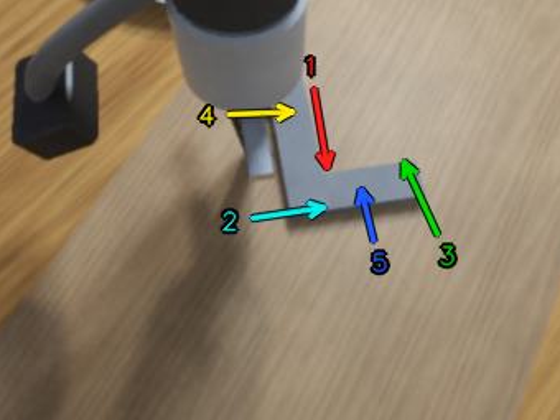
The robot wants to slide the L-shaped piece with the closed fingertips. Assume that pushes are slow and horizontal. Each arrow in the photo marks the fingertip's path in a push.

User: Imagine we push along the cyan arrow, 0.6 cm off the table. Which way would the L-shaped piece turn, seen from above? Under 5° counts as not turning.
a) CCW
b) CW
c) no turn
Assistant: a
